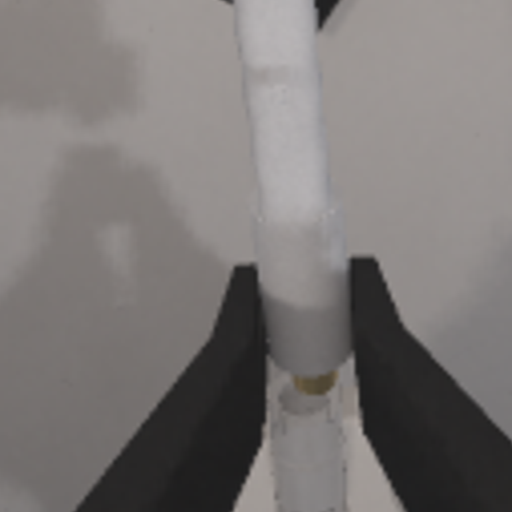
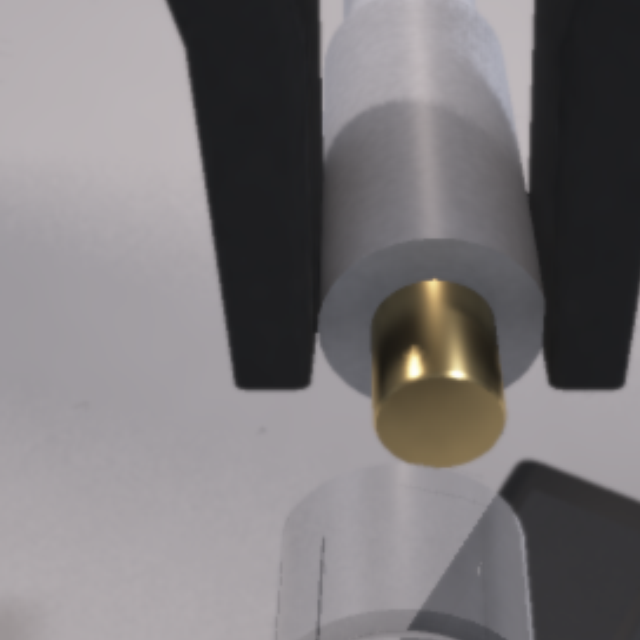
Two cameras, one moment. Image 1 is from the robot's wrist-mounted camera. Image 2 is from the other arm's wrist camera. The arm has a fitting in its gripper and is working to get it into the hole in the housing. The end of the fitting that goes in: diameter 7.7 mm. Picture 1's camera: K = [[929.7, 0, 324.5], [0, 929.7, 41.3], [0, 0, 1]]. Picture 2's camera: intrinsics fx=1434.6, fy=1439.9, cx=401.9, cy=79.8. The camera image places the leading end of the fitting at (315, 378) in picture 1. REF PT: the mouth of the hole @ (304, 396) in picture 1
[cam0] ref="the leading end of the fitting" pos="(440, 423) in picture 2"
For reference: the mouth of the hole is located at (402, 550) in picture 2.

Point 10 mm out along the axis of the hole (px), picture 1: (301, 353)
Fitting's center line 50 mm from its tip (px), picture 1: (287, 126)
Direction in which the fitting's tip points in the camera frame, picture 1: [0.08, 0.89, 0.45]
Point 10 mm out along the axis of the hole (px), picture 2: (402, 415)
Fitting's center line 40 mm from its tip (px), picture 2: (412, 52)
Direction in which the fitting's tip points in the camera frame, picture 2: [0.03, 0.54, -0.84]
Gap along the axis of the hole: 7 mm
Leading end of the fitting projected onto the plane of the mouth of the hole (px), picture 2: (443, 516)
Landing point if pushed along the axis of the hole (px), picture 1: (317, 407)
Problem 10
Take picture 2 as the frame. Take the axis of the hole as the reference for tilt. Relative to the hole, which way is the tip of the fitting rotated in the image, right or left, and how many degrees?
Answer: Right, 2 degrees
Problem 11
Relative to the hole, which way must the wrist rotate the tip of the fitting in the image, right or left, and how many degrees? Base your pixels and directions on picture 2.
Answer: Left, 2 degrees
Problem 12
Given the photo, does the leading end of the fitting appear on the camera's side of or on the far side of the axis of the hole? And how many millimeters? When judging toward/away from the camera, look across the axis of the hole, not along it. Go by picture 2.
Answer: Camera's side, 3 mm
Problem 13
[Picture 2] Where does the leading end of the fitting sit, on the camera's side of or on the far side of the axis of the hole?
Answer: Camera's side
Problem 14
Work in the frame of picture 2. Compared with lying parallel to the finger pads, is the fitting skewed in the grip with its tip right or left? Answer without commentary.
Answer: Right
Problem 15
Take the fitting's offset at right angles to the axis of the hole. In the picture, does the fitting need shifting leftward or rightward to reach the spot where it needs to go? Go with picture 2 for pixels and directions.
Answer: It needs shifting leftward.
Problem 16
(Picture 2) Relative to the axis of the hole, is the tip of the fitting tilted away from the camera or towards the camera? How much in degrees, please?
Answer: Away, 1°
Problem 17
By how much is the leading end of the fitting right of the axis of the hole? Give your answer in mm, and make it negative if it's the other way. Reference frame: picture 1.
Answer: 2
